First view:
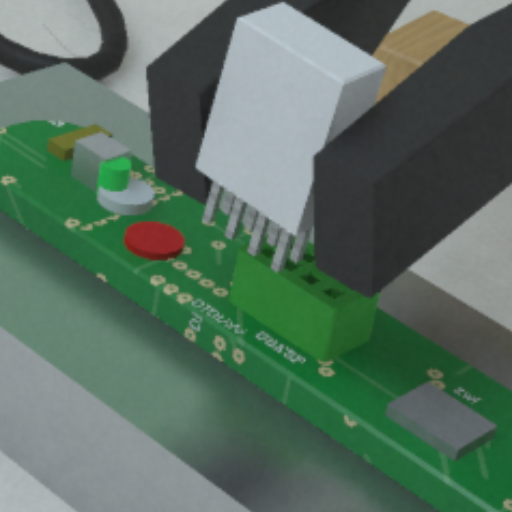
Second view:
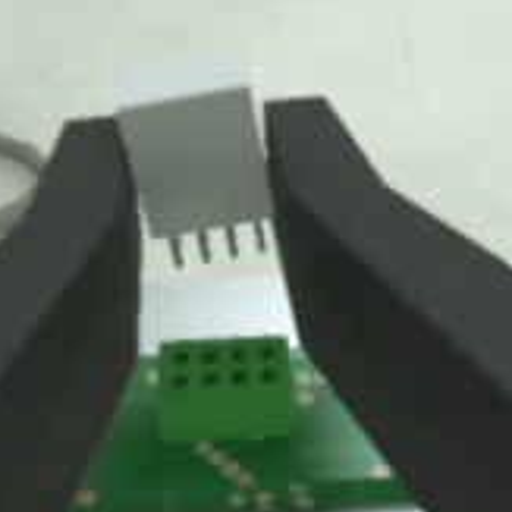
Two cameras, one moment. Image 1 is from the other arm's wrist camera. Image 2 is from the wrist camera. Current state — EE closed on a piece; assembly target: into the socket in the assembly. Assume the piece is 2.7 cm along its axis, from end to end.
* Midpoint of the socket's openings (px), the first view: [309, 267]
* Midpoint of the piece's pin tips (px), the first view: [251, 239]
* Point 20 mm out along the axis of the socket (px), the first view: [340, 121]
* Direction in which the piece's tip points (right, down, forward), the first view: [-0.24, 0.85, 0.46]
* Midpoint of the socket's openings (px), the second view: [223, 366]
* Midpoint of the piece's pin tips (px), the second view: [219, 247]
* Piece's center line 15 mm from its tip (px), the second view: [199, 156]
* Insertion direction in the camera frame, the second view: [0.06, 0.85, 0.53]
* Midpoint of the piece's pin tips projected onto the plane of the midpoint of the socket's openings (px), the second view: [223, 291]
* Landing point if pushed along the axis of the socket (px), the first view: [240, 296]
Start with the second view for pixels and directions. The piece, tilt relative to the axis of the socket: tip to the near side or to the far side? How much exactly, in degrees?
0 deg
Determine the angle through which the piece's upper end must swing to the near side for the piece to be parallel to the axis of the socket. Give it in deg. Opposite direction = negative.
0
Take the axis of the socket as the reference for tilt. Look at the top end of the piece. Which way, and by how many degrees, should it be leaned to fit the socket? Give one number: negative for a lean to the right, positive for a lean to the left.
-6°
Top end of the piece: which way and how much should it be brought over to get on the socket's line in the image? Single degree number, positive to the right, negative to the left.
6°
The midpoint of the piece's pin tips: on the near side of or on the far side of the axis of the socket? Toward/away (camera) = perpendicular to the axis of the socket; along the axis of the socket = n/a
Far side
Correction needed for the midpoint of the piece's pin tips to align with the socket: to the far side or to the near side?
Near side
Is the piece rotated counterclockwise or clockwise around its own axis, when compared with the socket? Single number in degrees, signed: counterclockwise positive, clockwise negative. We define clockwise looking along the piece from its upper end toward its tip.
4
